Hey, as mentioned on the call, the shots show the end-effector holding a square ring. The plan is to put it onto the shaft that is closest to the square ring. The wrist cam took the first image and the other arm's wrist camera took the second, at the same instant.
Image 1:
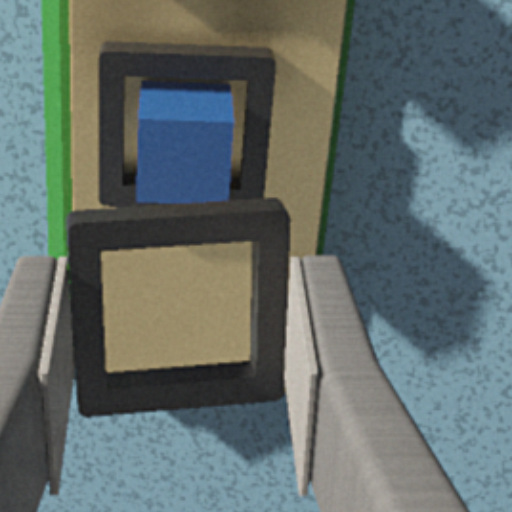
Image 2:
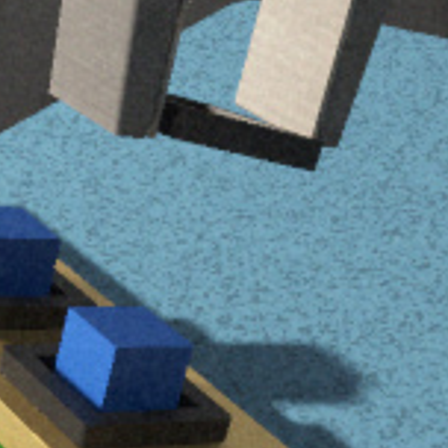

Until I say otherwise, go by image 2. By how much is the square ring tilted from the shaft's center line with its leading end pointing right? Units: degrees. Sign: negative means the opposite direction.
-1
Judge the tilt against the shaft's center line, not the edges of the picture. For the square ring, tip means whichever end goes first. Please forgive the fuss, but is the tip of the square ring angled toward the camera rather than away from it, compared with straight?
Yes
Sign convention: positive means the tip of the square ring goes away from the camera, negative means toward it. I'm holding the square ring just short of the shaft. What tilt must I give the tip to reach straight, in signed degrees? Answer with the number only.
11
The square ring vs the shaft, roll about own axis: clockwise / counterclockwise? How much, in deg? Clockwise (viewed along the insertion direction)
Counterclockwise, 2 deg
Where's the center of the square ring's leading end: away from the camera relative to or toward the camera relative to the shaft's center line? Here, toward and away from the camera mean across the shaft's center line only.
Toward
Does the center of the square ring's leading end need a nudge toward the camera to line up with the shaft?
No
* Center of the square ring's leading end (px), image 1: (176, 301)
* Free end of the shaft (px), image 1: (184, 163)
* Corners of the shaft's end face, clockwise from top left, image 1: (138, 118), (233, 122), (228, 205), (136, 202)
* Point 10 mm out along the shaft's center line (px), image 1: (184, 193)
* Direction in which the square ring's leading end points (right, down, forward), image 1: [-0.14, -0.40, 0.91]
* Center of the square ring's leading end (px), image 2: (188, 135)
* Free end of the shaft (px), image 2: (131, 326)
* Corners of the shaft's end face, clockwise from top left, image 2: (69, 306), (145, 306), (193, 345), (116, 347)
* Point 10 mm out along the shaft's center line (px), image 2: (145, 270)
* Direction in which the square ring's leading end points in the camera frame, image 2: [-0.27, 0.92, 0.29]
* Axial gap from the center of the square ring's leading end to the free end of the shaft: 34.3 mm
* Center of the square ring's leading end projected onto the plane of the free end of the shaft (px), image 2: (138, 335)
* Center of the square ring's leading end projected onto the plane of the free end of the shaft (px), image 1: (178, 182)
